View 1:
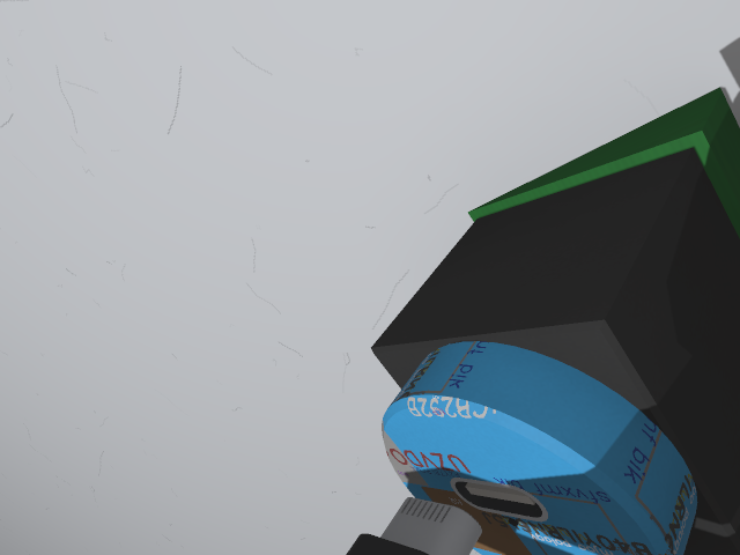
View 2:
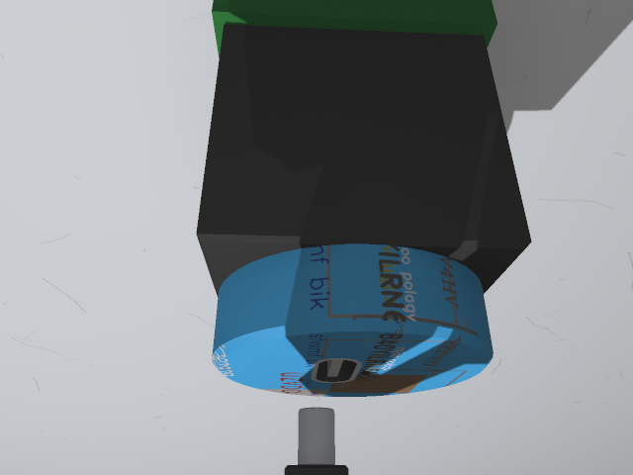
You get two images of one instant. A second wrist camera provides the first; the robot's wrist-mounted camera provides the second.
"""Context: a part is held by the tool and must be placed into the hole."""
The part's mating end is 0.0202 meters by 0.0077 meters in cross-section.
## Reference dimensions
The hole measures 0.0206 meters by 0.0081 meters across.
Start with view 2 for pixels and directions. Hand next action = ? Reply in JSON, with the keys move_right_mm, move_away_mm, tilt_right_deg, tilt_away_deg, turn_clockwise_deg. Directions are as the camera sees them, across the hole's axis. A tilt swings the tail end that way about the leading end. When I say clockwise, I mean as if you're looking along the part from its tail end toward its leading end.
{"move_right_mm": 4.3, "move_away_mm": -6.5, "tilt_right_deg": 0, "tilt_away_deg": -2, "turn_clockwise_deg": 3}
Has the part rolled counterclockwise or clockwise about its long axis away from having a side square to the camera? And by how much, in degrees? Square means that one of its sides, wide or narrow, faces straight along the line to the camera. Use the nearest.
0°
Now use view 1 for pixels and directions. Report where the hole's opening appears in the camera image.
(496, 498)
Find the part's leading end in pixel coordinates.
(442, 513)
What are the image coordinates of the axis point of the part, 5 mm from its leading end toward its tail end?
(429, 535)
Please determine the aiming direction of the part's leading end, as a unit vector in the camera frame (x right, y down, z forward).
[0.58, -0.62, 0.53]
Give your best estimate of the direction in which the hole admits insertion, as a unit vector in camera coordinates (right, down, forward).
[0.56, -0.61, 0.56]
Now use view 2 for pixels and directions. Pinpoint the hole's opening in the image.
(335, 371)
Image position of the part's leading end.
(316, 413)
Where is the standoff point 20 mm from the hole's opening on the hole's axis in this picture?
(337, 471)
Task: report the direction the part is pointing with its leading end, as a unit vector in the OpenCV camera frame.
[0.00, -0.90, 0.44]
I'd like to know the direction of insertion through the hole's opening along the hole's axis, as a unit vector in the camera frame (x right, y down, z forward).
[0.00, -0.88, 0.48]
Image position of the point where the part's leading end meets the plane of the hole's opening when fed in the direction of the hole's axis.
(316, 378)
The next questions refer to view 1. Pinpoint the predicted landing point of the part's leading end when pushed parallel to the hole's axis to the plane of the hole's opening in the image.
(461, 481)
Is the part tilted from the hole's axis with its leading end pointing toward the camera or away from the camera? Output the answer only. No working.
Toward
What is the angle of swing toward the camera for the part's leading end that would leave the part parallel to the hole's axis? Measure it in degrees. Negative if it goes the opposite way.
-2
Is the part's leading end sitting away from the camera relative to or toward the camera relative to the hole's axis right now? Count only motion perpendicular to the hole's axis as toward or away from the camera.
Away
